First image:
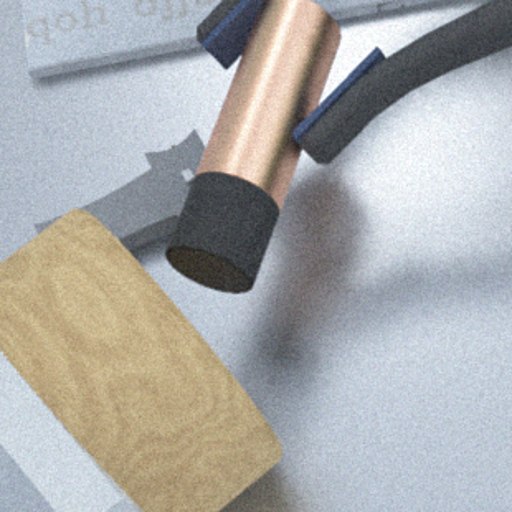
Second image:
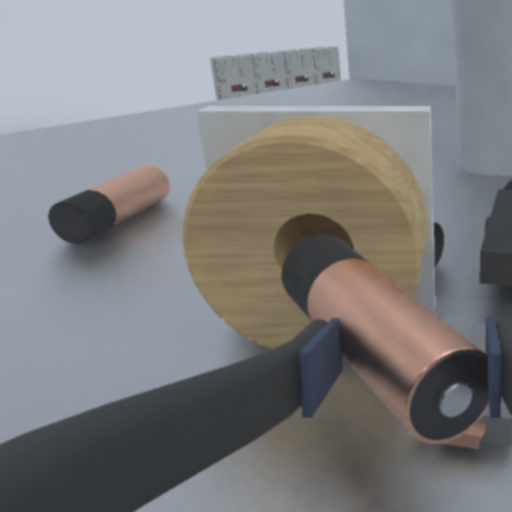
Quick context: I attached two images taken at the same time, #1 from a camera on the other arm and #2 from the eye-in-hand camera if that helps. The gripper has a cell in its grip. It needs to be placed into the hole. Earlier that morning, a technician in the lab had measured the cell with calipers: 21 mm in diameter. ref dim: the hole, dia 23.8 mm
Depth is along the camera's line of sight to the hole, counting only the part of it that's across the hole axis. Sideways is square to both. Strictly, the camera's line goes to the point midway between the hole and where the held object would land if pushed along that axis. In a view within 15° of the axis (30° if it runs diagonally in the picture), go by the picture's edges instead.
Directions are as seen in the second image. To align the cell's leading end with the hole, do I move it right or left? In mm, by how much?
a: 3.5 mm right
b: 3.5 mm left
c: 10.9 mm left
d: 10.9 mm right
b

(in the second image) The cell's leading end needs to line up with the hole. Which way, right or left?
left

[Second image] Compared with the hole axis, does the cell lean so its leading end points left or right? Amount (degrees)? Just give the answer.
left, 28°

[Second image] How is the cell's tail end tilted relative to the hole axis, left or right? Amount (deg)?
right, 28°
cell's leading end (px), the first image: [209, 271]
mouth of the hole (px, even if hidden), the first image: [173, 320]
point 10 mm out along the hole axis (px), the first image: [207, 293]
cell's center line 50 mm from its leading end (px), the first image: [276, 91]
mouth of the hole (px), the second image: [314, 251]
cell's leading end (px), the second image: [318, 270]
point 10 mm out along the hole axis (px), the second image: [306, 265]
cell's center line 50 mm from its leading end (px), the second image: [404, 351]
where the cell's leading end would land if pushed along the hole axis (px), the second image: [328, 252]
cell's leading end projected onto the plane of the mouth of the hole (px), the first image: [162, 308]

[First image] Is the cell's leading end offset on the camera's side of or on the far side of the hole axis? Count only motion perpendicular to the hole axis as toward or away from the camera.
far side

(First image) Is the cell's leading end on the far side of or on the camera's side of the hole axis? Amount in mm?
far side, 2.0 mm
